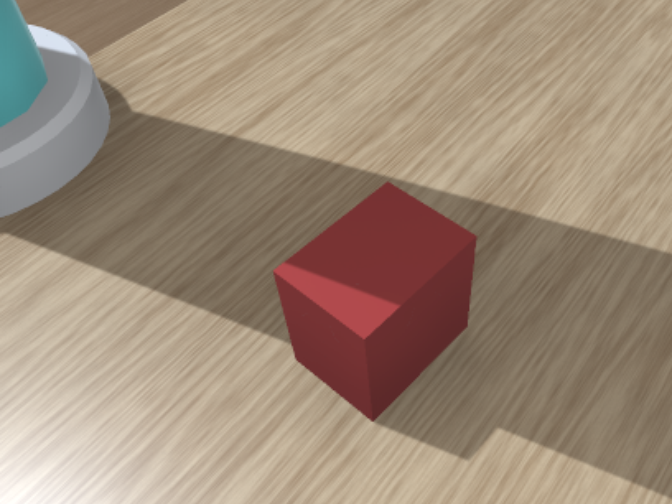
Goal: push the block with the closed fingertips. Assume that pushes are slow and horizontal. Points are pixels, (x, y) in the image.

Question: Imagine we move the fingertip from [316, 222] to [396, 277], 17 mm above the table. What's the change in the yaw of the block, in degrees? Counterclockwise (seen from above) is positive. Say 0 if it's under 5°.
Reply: -39
